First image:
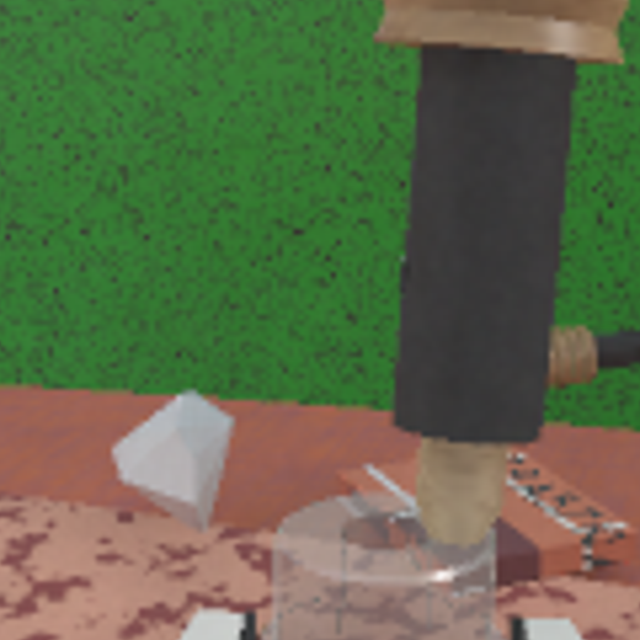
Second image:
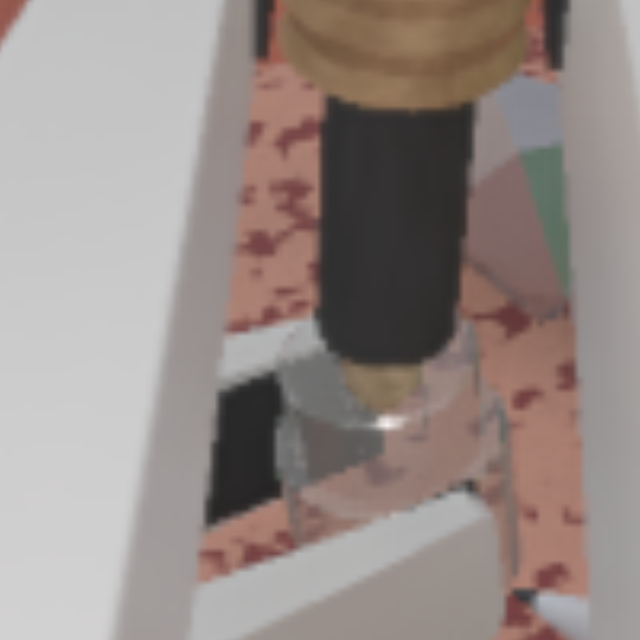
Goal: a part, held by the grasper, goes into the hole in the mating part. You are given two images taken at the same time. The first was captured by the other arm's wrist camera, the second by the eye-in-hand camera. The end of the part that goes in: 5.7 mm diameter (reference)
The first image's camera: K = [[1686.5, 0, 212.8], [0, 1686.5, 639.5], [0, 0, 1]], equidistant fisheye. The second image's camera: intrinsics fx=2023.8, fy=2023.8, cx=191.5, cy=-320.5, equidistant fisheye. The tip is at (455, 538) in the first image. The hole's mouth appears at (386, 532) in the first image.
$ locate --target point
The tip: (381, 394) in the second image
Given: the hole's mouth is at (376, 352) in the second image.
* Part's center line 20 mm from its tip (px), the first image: (484, 230)
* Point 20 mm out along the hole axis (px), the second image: (340, 140)
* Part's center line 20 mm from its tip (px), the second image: (395, 176)
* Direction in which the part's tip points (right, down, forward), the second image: [0.01, 0.91, 0.42]
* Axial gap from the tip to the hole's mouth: 0.4 mm
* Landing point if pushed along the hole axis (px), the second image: (381, 398)
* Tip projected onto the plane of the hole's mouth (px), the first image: (455, 544)
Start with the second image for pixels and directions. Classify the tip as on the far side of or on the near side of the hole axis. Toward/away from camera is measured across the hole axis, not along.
Near side
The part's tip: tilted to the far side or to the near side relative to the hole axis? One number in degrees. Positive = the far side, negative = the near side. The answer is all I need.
1
